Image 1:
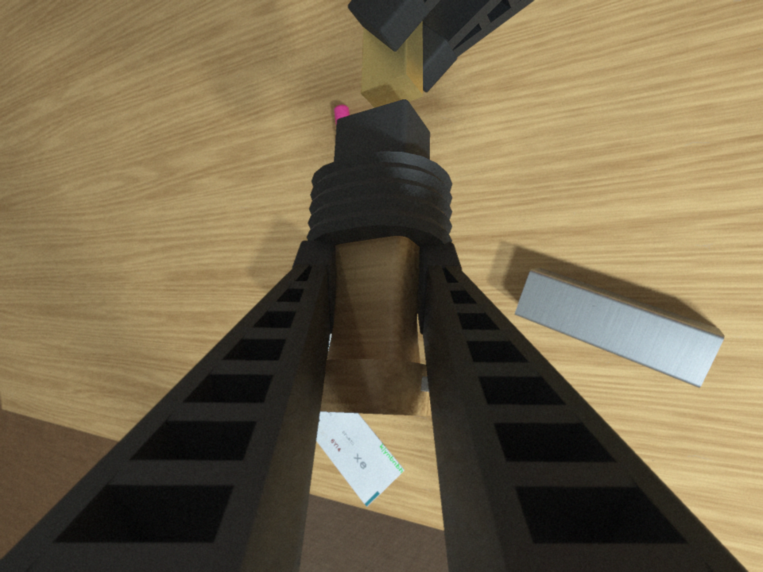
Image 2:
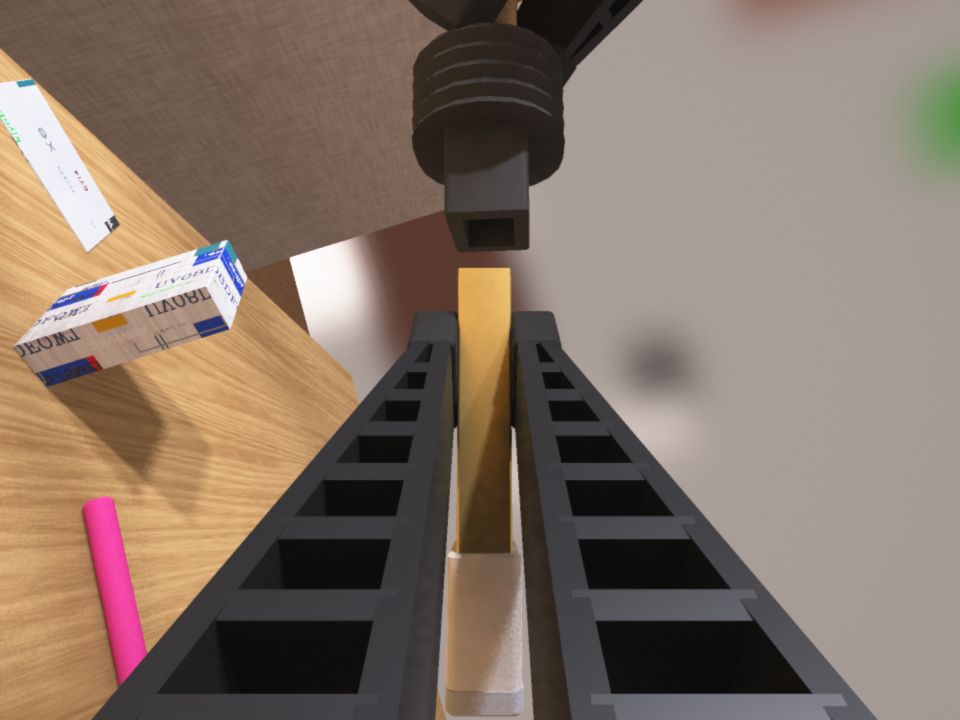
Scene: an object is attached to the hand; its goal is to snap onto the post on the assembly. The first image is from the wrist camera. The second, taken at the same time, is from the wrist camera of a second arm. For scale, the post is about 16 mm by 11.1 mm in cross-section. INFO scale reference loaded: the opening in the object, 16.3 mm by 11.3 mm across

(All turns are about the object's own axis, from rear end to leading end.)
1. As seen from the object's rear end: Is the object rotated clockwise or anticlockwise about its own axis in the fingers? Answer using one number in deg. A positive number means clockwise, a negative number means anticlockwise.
-28
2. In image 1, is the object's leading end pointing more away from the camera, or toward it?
Away
